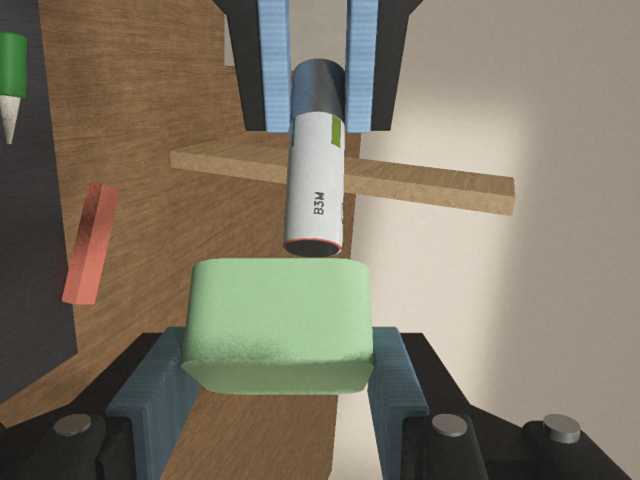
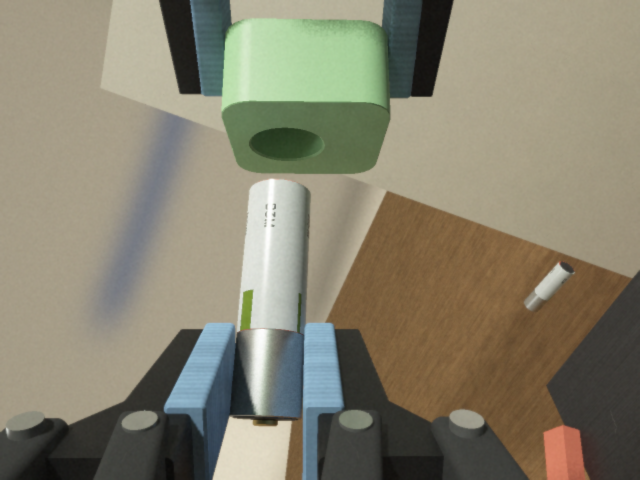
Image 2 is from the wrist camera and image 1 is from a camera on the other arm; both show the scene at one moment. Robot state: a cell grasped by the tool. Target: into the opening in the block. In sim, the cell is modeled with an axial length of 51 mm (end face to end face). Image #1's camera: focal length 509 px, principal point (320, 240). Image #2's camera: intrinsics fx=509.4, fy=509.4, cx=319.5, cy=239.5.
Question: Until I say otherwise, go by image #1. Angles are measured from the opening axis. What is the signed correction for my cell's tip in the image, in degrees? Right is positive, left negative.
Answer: 1.9°
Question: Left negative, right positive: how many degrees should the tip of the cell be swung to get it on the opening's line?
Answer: 1.9°
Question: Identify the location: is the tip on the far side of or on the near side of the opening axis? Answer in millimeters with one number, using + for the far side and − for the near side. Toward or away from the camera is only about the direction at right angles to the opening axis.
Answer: 1.1
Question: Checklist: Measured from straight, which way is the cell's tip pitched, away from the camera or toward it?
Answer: The tip is pitched 6.6° away from the camera.
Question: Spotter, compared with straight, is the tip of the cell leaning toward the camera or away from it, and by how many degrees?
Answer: Away from the camera, 6.6°
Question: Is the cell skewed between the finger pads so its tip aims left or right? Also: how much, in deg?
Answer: 2.0° left
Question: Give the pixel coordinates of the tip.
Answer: (312, 249)
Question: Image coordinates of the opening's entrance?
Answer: (305, 293)
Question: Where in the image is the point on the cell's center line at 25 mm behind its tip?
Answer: (316, 156)
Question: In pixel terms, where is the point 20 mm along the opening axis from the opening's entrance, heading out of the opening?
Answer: (306, 215)
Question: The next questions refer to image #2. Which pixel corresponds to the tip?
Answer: (280, 192)
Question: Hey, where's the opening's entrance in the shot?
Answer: (287, 145)
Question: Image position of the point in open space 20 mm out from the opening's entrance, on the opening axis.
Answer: (285, 226)
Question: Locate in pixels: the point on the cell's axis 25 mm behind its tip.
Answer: (273, 296)
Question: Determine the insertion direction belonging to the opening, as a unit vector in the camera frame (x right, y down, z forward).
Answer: [0.00, -0.97, 0.26]
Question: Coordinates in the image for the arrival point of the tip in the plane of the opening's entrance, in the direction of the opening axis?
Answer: (281, 147)
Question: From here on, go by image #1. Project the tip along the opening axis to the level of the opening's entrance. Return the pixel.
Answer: (311, 294)
